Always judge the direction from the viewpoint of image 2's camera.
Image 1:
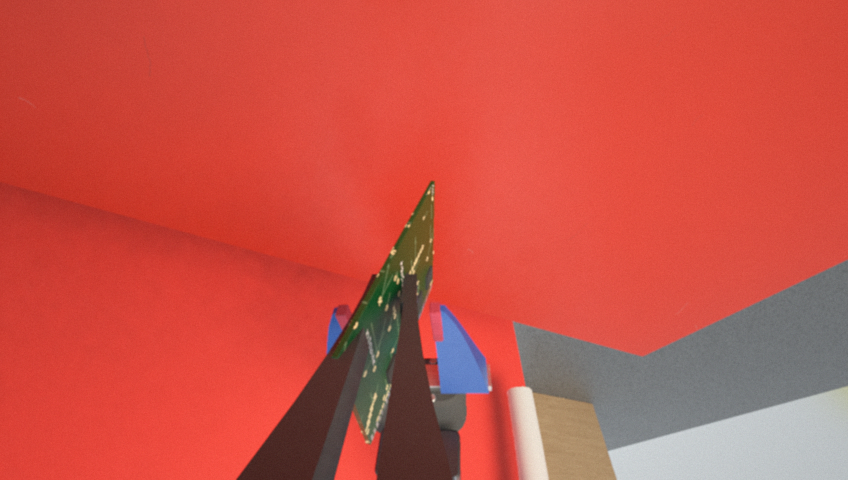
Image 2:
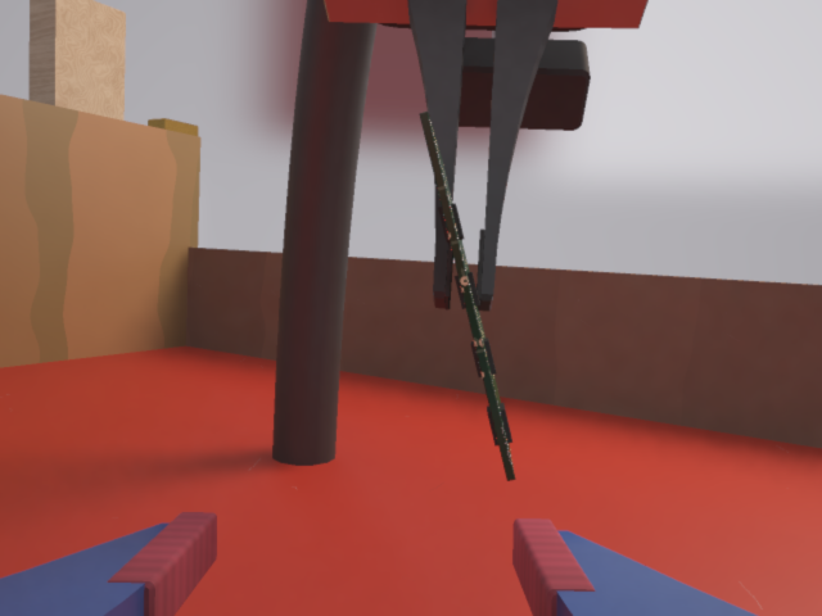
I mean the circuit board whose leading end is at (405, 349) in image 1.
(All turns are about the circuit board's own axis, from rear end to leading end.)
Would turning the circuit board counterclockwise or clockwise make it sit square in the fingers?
clockwise
